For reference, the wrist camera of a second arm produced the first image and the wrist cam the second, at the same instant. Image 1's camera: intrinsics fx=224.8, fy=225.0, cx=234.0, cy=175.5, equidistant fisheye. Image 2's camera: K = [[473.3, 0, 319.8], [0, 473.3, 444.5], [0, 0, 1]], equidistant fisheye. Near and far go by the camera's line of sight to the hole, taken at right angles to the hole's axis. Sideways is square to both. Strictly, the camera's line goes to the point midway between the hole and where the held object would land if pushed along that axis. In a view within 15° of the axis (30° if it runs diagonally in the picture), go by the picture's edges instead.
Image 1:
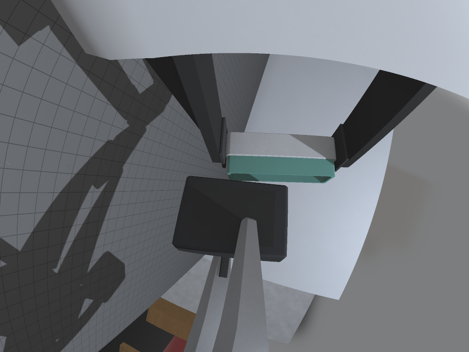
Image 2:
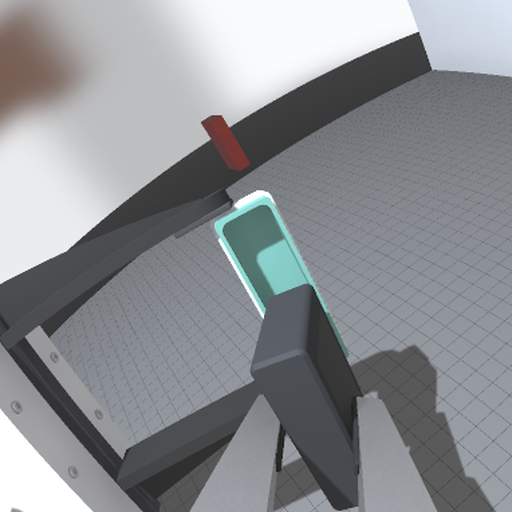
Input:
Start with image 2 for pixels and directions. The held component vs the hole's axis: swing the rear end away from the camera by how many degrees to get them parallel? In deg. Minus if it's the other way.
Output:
-3
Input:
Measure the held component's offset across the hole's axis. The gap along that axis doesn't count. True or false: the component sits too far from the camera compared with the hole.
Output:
True
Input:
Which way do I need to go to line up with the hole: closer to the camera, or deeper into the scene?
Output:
Closer to the camera.
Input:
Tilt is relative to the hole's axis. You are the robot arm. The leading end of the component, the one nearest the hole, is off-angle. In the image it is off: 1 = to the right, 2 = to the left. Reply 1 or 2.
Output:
1
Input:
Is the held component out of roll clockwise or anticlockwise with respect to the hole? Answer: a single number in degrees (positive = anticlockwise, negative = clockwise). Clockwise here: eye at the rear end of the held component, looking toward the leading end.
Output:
-2
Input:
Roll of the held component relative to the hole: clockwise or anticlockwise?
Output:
Clockwise
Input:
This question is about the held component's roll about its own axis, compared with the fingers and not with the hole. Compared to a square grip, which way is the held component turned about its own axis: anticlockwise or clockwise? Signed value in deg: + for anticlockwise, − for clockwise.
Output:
24
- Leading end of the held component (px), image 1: (236, 186)
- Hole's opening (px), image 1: (280, 178)
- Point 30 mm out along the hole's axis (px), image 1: (280, 229)
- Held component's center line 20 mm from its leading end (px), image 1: (233, 217)
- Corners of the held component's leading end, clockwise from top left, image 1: (188, 175), (286, 185), (282, 195), (192, 186)
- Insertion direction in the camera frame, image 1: [0.04, -0.97, 0.25]
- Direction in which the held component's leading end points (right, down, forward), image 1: [0.11, -0.86, 0.50]
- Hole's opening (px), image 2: (286, 293)
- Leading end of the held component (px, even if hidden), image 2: (324, 361)
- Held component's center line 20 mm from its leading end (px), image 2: (323, 397)
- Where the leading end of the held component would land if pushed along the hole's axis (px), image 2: (321, 356)
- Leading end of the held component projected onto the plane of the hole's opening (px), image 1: (237, 177)
